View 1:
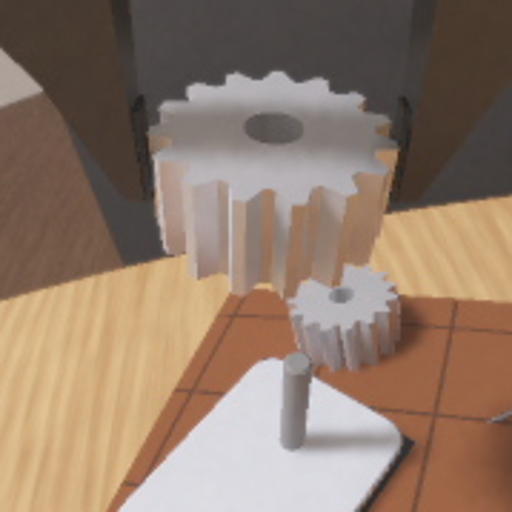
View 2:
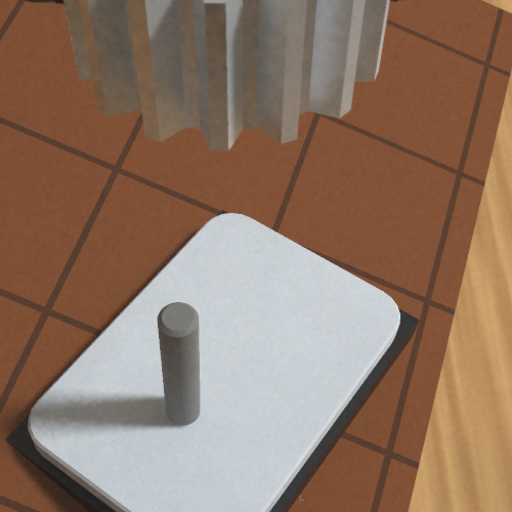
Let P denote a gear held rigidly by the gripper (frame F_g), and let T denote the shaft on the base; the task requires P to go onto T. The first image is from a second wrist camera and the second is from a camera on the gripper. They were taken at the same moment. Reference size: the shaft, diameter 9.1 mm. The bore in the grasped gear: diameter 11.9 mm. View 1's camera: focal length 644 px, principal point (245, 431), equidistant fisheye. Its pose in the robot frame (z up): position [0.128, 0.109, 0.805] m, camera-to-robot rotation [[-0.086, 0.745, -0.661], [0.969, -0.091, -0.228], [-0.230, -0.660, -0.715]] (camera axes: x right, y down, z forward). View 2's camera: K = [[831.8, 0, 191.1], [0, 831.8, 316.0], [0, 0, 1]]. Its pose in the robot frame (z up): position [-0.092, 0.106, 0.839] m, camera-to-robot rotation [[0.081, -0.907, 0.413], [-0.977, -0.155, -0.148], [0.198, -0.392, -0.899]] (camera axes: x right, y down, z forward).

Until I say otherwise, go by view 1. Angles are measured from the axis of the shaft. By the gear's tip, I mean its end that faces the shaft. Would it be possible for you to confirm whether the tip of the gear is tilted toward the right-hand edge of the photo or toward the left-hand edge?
It is tilted toward the left-hand edge.
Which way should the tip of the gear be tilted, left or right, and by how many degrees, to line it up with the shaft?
Right, 2 degrees
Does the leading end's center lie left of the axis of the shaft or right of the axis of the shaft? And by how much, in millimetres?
8.9 mm left
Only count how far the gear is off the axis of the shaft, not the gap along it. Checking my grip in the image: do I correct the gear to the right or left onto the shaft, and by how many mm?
Right, 8.9 mm
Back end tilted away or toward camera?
toward
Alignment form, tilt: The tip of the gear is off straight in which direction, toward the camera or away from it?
The tip is off straight by 3° away from the camera.
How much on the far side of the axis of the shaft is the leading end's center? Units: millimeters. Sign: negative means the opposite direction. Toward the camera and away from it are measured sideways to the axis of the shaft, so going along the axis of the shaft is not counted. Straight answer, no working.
-11.5
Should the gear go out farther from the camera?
Yes
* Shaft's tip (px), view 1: (298, 361)
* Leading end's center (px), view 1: (269, 218)
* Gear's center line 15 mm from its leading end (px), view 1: (272, 163)
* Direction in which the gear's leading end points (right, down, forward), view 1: [-0.02, 0.51, 0.86]
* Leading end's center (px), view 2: (227, 45)
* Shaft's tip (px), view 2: (177, 316)
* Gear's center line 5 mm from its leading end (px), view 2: (226, 18)
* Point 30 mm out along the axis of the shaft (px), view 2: (172, 229)
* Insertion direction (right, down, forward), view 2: [0.02, 0.55, 0.84]
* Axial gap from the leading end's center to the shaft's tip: 62.9 mm
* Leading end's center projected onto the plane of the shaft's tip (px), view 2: (221, 275)
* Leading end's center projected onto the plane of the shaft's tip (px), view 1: (266, 390)
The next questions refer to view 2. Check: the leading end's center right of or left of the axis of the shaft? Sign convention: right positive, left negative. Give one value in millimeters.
9.8
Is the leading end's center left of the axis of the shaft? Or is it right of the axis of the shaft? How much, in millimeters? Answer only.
9.8 mm right
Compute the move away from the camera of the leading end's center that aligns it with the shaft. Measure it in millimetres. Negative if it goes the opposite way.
-10.7
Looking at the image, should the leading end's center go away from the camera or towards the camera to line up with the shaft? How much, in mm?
10.7 mm towards
